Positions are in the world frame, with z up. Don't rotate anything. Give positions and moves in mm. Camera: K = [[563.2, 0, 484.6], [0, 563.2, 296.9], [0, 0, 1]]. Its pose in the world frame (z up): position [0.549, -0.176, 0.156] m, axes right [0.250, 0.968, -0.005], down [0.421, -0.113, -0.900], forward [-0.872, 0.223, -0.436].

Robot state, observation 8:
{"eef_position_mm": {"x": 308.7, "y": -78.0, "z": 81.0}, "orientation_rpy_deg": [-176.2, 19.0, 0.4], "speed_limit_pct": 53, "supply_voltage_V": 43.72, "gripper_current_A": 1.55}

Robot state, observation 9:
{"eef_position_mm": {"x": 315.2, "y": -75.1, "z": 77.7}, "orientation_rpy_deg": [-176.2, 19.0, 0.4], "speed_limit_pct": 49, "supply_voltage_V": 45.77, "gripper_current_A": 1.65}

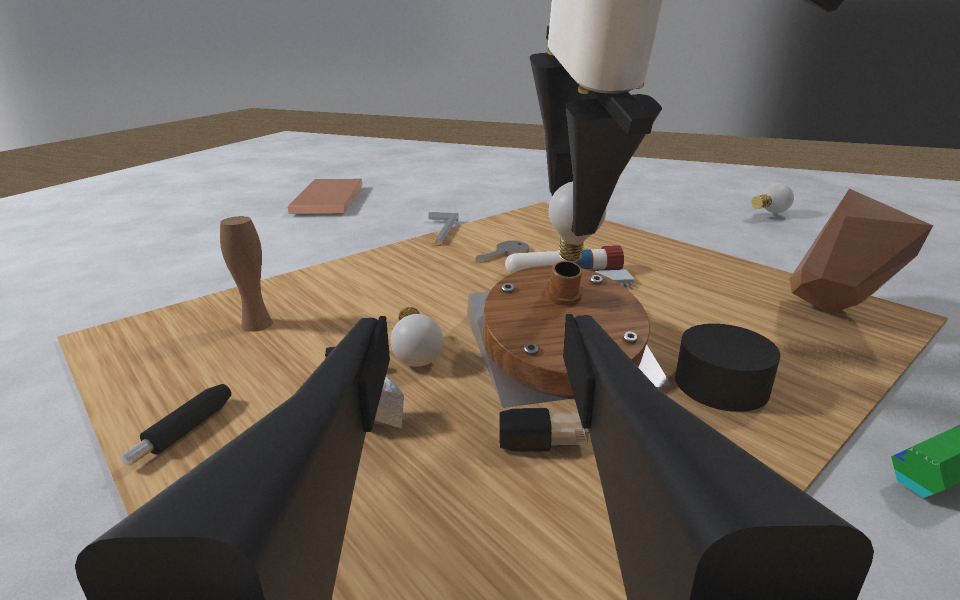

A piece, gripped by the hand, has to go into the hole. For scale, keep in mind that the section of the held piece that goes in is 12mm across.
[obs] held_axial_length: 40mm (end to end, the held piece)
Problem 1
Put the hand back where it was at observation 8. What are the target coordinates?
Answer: {"x": 308.7, "y": -78.0, "z": 81.0}

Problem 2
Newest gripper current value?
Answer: 1.65 A

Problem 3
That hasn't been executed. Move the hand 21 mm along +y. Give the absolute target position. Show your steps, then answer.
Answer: Now at {"x": 315.2, "y": -75.1, "z": 77.7}
Move by {"x": 0.0, "y": 21.0, "z": 0.0}
x: 315.2 + 0.0 = 315.2
y: -75.1 + 21.0 = -54.1
z: 77.7 + 0.0 = 77.7
Answer: {"x": 315.2, "y": -54.1, "z": 77.7}

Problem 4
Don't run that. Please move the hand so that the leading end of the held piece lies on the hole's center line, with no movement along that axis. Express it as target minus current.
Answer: {"x": 0.0, "y": -0.1, "z": 0.0}
